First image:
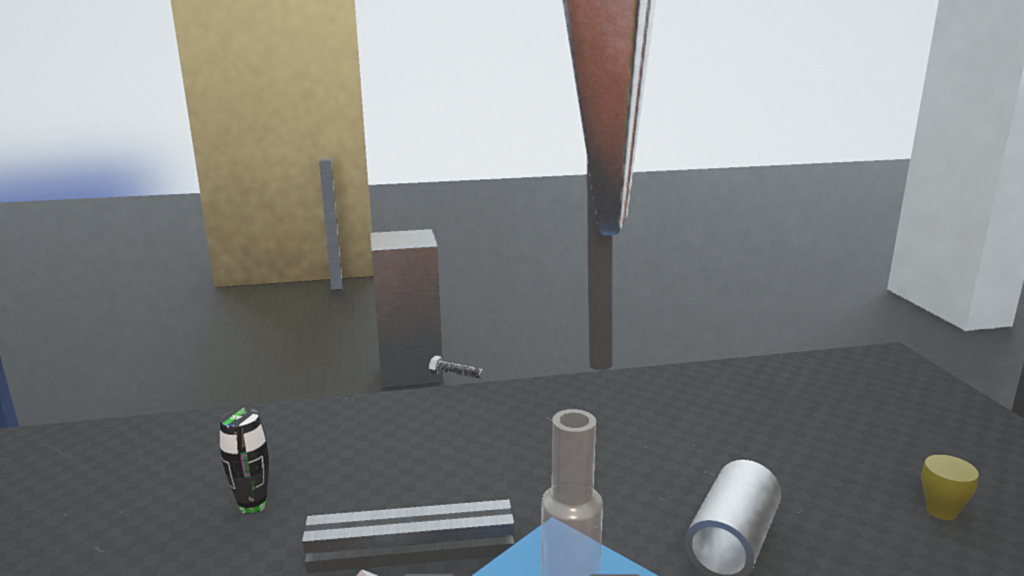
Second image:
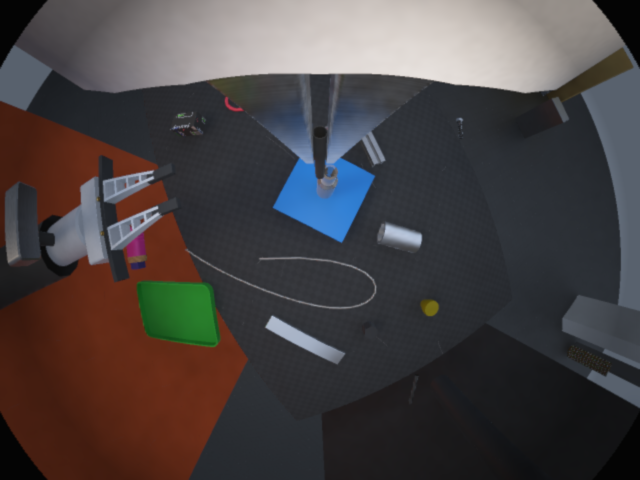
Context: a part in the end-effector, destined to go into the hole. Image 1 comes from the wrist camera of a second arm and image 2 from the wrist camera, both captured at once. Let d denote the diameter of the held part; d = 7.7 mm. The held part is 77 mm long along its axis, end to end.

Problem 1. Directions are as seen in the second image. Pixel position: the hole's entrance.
(329, 171)
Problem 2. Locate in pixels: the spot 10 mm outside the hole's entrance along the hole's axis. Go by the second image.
(330, 169)
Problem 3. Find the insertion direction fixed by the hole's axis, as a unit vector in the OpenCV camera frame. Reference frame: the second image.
[-0.03, -0.04, 1.00]
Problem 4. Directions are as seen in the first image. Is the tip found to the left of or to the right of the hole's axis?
right
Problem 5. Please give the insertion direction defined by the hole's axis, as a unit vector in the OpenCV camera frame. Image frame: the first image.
[0.01, 0.94, 0.35]
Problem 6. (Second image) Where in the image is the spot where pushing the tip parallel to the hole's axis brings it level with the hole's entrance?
(319, 182)
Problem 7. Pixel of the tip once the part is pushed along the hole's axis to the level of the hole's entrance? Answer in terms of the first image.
(597, 438)
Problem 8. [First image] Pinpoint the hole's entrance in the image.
(574, 420)
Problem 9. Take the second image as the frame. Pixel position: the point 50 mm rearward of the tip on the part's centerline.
(319, 152)
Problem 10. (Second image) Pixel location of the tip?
(319, 174)
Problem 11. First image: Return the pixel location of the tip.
(600, 365)
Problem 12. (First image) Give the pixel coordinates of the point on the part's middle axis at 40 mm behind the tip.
(599, 250)
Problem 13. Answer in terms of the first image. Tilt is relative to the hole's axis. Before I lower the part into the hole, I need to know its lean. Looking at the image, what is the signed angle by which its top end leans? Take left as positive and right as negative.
2.3°
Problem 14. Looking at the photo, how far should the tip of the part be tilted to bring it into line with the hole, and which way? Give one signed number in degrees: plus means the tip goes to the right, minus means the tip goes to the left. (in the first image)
-2.3°
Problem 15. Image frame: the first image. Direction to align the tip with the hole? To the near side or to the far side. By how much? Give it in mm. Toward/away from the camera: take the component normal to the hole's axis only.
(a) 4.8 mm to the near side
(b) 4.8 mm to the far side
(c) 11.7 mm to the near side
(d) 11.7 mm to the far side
d
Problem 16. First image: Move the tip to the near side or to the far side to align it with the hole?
far side
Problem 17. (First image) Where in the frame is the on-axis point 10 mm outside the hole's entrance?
(574, 395)
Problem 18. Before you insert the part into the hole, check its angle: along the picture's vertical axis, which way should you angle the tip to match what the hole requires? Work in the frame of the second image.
Up
